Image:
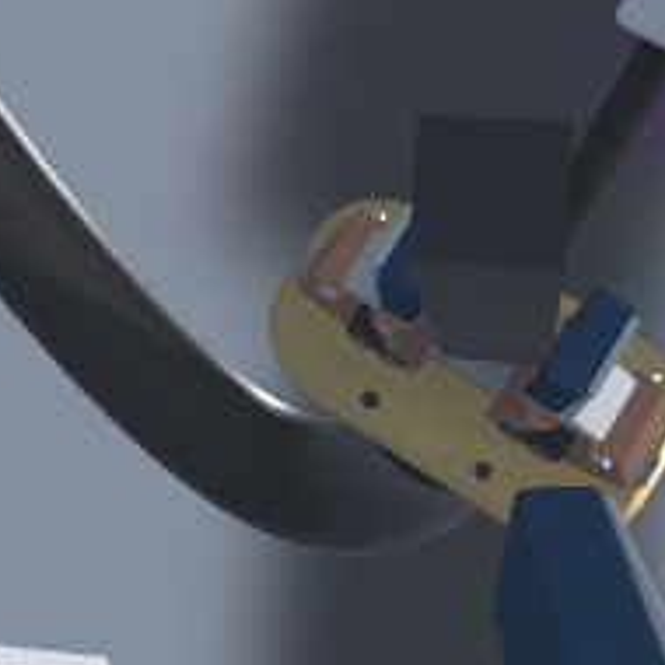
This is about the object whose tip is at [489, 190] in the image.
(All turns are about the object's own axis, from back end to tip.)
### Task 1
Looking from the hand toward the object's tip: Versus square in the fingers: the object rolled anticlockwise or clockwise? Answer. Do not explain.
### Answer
Clockwise

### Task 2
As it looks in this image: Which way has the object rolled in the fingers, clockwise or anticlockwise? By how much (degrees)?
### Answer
26.2° anticlockwise

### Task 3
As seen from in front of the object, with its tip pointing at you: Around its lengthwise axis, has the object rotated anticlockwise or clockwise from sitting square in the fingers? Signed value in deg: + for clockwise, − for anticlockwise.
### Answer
-26.2

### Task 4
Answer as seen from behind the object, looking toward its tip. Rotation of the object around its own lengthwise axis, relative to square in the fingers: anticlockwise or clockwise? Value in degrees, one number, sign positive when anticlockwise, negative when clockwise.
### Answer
-26.2
